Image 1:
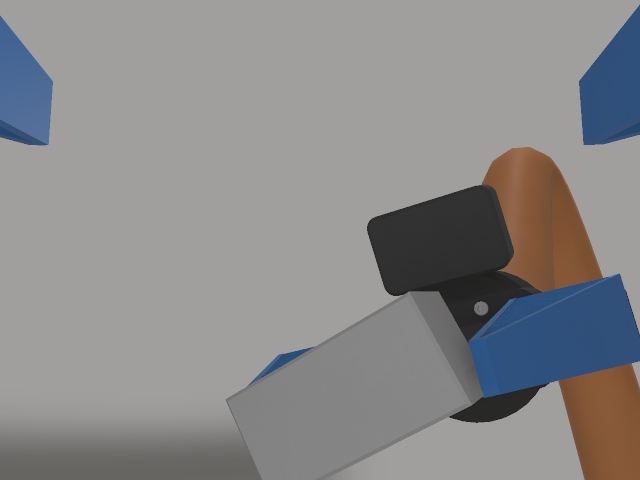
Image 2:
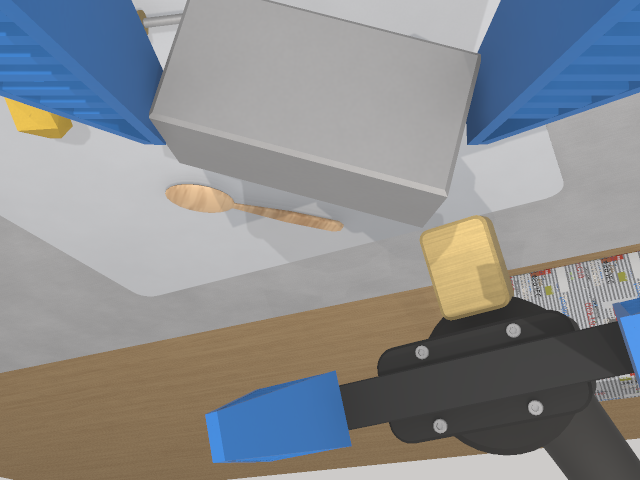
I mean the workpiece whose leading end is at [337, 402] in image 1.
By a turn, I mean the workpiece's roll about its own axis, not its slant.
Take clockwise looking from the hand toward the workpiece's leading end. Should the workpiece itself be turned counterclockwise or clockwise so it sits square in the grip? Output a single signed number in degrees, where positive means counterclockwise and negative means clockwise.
+15
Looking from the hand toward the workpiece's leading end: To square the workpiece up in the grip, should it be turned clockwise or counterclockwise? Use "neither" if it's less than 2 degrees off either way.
counterclockwise
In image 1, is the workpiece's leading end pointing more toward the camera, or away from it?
toward
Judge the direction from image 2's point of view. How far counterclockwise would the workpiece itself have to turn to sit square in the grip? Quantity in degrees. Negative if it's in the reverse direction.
+15
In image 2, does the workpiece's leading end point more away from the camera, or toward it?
away
